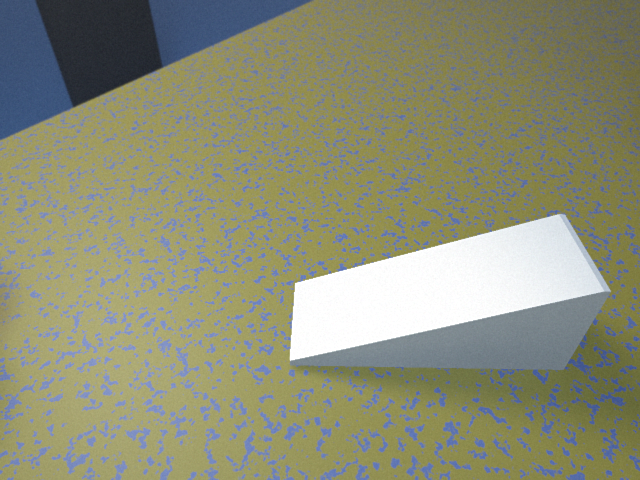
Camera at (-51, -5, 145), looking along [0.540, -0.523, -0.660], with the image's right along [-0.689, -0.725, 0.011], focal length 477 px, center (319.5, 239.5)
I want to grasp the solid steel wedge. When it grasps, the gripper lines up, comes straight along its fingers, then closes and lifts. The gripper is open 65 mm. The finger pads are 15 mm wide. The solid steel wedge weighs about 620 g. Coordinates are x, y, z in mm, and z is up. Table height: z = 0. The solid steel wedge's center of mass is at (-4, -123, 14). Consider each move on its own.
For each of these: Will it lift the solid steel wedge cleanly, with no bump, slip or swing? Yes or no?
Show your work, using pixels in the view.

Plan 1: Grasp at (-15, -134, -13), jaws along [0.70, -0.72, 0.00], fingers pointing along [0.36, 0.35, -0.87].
Open fingertips: (510, 424) and (473, 287)
Their height above the table: -13 mm
Way in: a finger hits the table at (576, 431).
Answer: No

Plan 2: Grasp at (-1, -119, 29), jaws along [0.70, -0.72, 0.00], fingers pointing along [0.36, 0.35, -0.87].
Open fingertips: (478, 355) and (444, 215)
Their height above the table: 29 mm
Way in: clear.
The fingers overlap it by 5 mm from their tips.
Width at the pads: 37 mm
Once gripped, the pads press on it head-on.
Weight: about 620 g
Center of mass: (463, 302)
The pads can hold that.
Answer: Yes

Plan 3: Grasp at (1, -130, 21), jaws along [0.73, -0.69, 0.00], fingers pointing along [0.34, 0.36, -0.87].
Open fingertips: (448, 216) and (491, 345)
Their height above the table: 21 mm
Way in: clear.
The fingers overlap it by 20 mm from their tips.
Width at the pads: 37 mm
Once gripped, the pads press on it head-on.
Weight: about 620 g
Center of mass: (463, 302)
The pads can hold that.
Answer: Yes

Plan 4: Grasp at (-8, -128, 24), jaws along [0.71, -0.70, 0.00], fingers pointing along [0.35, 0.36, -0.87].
Open fingertips: (512, 362) and (466, 224)
Their height above the table: 24 mm
Way in: clear.
The fingers overlap it by 19 mm from their tips.
Width at the pads: 36 mm
Once gripped, the pads press on it head-on.
Weight: about 620 g
Center of mass: (463, 302)
The pads can hold that.
Answer: Yes

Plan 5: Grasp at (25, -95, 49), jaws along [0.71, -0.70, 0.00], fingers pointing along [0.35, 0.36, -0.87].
Open fingertips: (361, 301) and (353, 168)
Their height above the table: 49 mm
Way in: clear.
Between the pads: nothing. They close 37 mm to the side of it.
Answer: No

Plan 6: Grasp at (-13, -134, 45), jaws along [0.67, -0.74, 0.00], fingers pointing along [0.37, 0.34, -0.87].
Open fingertips: (557, 314) and (505, 179)
Their height above the table: 45 mm
Way in: clear.
Between the pads: nothing. They close 5 mm to the side of it.
Answer: No
